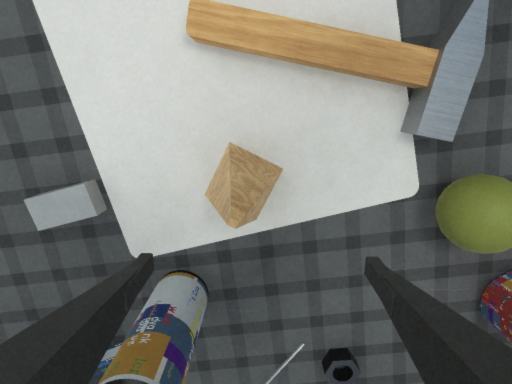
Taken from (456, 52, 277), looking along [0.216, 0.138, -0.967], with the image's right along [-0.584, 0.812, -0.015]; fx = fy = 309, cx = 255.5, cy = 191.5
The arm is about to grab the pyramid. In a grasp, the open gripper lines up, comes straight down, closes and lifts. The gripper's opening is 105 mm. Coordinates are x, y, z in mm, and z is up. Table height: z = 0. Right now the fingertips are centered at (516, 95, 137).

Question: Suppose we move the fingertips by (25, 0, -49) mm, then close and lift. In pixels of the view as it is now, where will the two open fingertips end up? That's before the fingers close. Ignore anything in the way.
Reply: (159, 254) and (316, 257)

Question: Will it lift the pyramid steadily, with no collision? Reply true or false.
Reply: false
